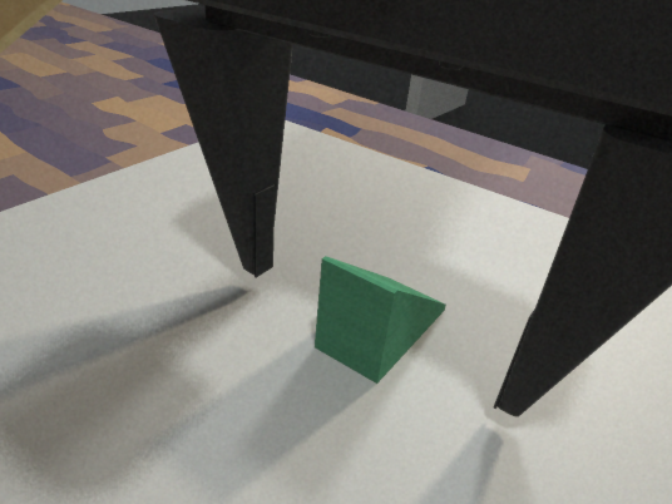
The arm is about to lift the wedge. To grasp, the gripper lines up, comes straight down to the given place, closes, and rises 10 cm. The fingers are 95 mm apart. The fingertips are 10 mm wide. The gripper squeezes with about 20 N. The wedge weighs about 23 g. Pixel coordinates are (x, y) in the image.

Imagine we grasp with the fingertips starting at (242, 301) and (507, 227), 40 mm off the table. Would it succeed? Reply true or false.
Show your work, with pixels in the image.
Way in: clear.
Between the pads: nothing. They close 3 mm short of it.
Answer: false
